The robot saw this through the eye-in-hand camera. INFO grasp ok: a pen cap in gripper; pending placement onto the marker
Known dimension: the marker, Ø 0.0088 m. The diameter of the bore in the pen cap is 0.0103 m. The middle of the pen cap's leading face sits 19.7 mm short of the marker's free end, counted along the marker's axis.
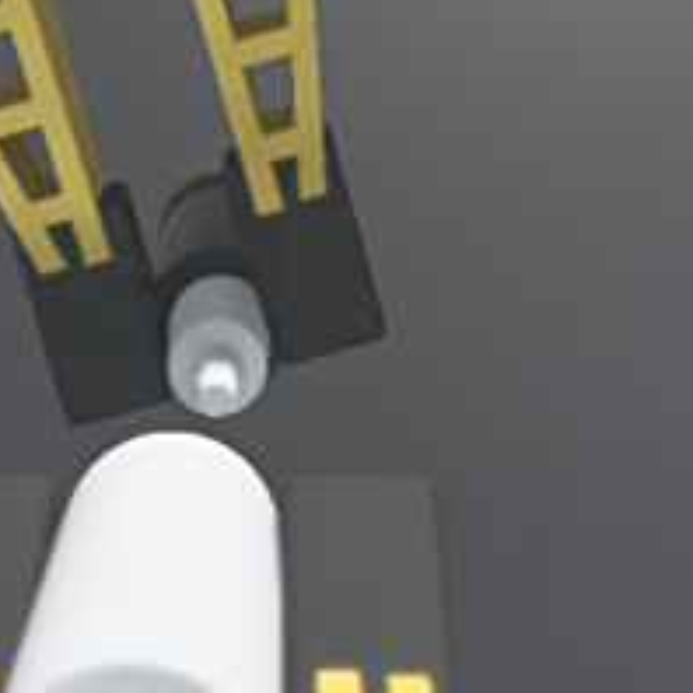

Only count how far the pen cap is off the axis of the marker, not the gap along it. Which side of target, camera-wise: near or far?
Far.

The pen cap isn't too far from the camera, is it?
Yes, it is.

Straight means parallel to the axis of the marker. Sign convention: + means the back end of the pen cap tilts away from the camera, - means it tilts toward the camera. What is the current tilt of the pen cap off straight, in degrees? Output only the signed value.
-2.8

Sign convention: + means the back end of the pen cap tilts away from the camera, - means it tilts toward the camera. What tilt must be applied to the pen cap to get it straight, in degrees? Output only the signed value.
+2.8

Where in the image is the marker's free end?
(215, 399)

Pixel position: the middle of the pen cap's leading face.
(170, 540)

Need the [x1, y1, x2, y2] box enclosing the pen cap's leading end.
[63, 432, 277, 649]

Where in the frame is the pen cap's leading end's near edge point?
(180, 432)

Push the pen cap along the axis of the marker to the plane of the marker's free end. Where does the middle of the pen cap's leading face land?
(184, 422)

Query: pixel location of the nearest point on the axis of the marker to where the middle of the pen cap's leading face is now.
(208, 514)
